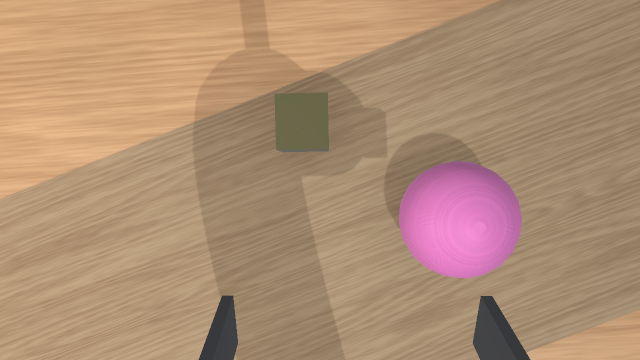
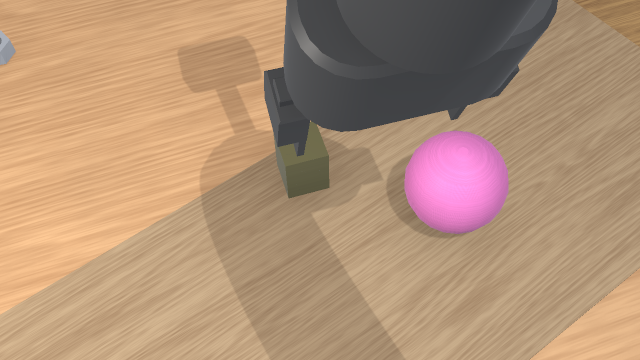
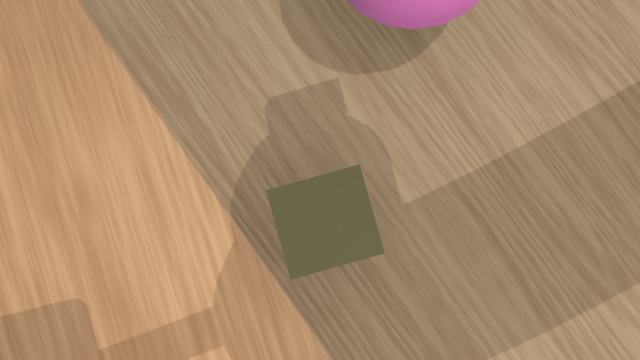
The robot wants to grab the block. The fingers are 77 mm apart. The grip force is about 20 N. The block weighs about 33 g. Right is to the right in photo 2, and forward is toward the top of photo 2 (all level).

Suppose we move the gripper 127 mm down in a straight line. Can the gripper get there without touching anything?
No.
